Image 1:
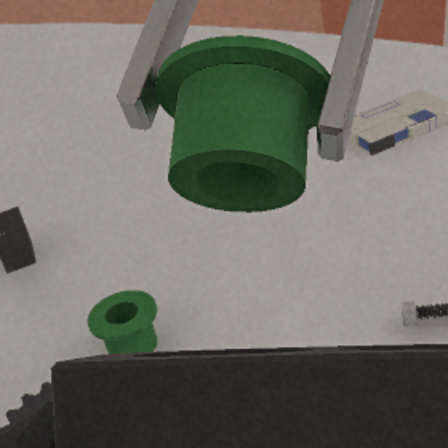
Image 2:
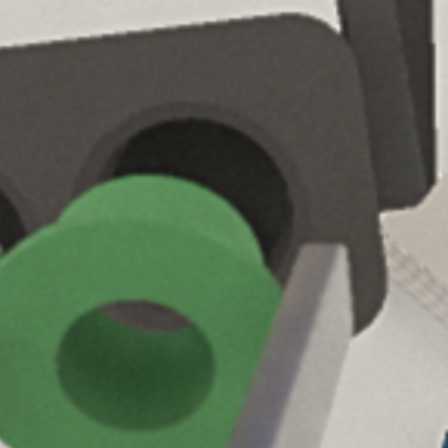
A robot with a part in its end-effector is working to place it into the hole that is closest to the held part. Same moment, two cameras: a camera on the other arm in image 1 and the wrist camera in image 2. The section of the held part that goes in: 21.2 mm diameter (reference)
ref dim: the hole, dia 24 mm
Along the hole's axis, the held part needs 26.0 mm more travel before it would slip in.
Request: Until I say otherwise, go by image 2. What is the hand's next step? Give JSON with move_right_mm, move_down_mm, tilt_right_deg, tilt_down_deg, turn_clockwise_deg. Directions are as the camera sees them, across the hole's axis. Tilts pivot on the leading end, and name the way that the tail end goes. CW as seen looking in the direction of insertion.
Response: {"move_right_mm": 2.4, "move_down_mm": -2.3, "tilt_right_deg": 2, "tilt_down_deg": -18, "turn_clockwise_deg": 0}
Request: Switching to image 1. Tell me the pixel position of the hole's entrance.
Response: (222, 352)
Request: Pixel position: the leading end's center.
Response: (236, 183)
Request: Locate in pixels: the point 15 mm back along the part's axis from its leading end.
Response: (243, 101)
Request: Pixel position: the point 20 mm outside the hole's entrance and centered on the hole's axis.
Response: (218, 220)
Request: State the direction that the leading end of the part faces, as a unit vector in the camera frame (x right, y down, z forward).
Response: [-0.05, 0.98, -0.19]
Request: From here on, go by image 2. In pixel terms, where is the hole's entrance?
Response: (192, 219)
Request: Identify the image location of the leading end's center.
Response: (155, 273)
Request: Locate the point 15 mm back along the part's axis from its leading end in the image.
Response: (139, 350)
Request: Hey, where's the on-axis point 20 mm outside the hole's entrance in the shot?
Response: (182, 242)
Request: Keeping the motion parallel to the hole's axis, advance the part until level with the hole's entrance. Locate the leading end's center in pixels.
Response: (172, 239)
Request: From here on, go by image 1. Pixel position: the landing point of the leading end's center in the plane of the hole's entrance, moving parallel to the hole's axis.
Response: (241, 351)
